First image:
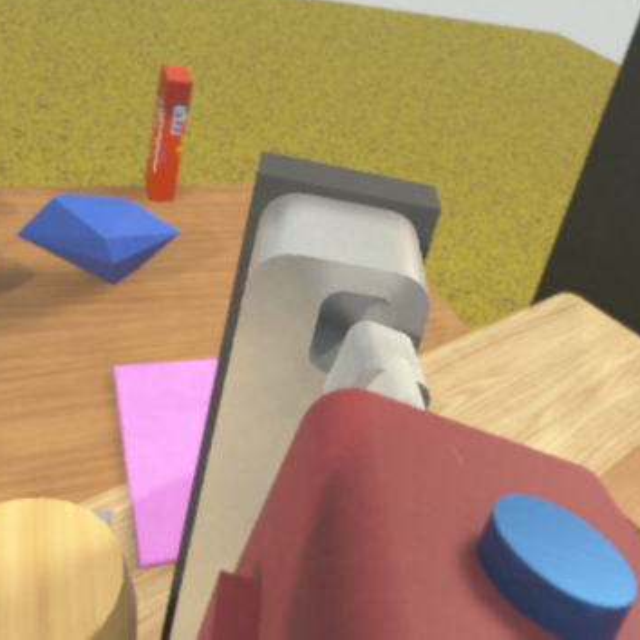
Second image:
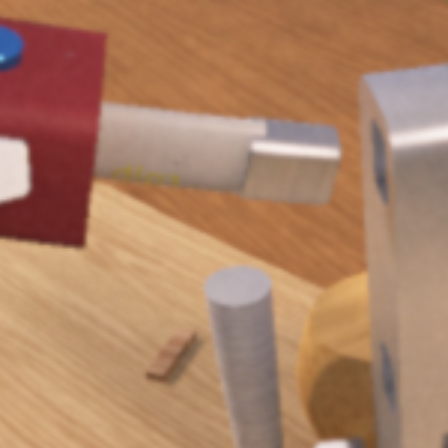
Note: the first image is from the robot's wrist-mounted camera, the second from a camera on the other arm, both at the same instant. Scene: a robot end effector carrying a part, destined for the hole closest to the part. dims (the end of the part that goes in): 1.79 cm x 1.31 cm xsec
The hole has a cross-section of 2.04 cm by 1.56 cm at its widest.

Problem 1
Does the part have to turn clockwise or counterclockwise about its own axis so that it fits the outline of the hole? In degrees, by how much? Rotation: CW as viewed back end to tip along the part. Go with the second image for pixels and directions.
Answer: 11 degrees counterclockwise

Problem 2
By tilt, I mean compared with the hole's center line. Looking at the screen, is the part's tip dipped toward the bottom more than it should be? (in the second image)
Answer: Yes

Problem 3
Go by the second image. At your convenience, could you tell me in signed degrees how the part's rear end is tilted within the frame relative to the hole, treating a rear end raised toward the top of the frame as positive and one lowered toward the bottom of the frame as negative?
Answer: +12°

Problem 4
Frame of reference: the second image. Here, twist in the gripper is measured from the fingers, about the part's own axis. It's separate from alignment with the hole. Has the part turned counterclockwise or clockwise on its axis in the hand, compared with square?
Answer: clockwise

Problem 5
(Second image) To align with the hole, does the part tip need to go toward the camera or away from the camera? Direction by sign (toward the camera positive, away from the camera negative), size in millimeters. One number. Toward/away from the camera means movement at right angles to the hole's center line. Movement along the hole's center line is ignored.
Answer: -3

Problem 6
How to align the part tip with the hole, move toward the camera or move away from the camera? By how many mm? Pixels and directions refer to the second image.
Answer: 3 mm away

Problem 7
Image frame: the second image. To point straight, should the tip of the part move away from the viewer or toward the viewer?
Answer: toward

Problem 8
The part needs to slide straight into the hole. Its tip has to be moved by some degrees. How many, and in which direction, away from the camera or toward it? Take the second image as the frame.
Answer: 7 degrees, toward the camera.
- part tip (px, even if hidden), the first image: (367, 367)
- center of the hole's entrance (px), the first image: (351, 335)
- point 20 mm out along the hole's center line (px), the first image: (353, 403)
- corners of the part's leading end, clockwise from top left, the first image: (355, 316), (415, 338), (379, 417), (319, 396)
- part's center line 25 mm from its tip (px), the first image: (381, 437)
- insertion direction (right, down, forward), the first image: [-0.09, -0.39, 0.92]
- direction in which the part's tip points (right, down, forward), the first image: [-0.15, -0.16, 0.98]
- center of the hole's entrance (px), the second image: (379, 162)
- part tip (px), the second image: (330, 165)
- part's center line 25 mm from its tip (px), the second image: (226, 156)
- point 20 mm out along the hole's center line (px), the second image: (298, 173)
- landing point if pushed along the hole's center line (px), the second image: (381, 158)
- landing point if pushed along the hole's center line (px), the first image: (365, 328)

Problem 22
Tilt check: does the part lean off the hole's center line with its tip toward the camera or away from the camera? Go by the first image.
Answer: away

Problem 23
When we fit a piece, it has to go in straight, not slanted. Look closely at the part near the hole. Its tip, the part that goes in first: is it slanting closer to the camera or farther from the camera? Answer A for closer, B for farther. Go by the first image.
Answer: B
